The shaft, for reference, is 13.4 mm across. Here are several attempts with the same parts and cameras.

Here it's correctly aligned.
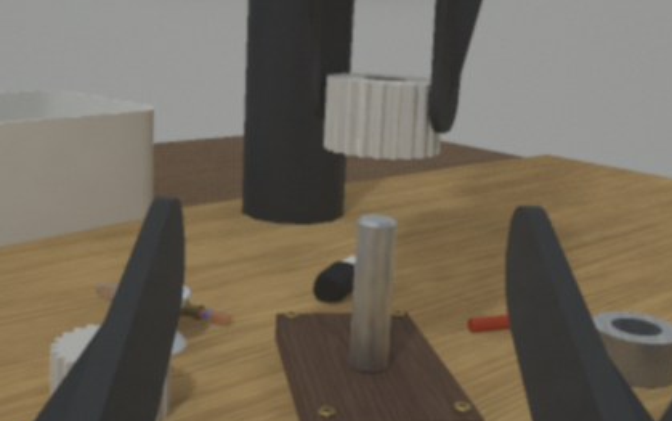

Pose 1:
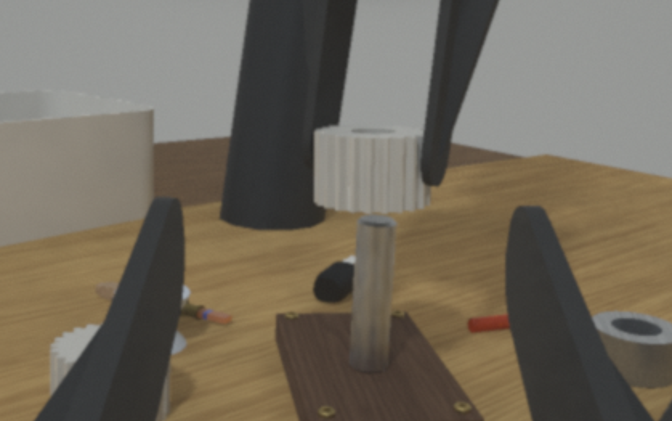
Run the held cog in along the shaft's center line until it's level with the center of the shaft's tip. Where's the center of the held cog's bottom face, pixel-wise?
x=371, y=222

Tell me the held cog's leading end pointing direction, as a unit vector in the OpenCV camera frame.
[-0.01, 0.99, 0.14]

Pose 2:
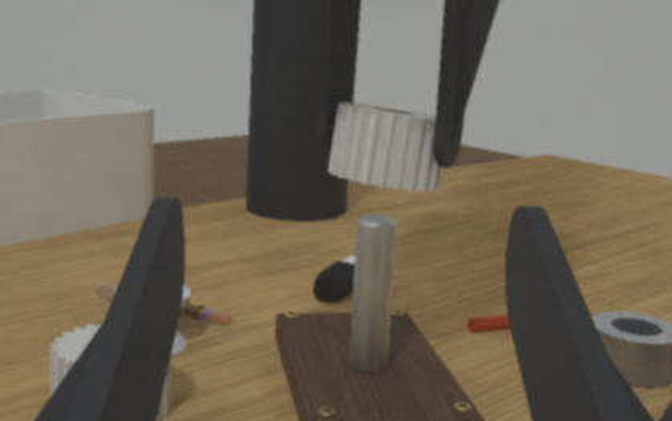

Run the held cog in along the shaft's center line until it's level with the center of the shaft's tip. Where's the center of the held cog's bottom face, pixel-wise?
x=381, y=215

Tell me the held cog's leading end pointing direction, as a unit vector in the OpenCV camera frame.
[-0.15, 0.98, 0.12]
